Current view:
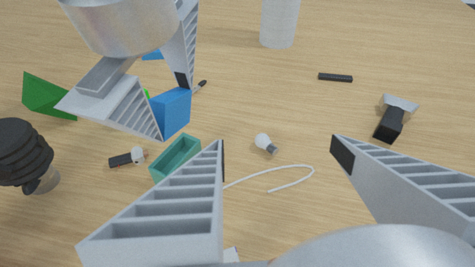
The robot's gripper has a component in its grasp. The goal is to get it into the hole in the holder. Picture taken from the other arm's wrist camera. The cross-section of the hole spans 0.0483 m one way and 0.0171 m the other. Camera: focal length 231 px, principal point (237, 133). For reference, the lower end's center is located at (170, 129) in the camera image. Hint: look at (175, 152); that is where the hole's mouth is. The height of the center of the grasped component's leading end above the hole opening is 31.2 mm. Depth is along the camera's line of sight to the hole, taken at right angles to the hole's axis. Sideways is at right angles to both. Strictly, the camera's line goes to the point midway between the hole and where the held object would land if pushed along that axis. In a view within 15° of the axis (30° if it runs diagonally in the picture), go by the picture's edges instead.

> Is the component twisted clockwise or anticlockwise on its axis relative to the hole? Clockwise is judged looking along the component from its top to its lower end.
anticlockwise
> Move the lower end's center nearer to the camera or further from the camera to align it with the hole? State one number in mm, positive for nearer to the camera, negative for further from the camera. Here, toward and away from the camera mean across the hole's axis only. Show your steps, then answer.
Lower end at (170, 129), hole at (175, 152)
Gap along the axis ≈ 31.2 mm
Pushed straight in, it lands at (176, 151)
Its miss has a component of 1.4 px further from the camera
Scale that way ≈ 0.74 px/mm
Offset = 1.4 / 0.74 = 1.9 mm
=> 1.9
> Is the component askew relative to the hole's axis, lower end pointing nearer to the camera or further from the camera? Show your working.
If it were straight, the component would be seen about 47° from end-on
It's seen about 63° from end-on
Its top leans 63 - 47 = 16° further from the camera, so its lower end points nearer to the camera
=> nearer
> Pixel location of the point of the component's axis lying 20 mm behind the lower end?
(171, 109)
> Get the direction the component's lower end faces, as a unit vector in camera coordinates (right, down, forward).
[-0.16, 0.88, 0.45]
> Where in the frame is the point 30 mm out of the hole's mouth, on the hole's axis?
(169, 132)
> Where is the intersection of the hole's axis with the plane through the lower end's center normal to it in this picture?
(169, 131)
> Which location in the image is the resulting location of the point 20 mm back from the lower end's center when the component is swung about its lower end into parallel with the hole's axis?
(166, 113)
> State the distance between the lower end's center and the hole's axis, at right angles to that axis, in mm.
2.5
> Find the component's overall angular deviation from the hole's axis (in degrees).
21
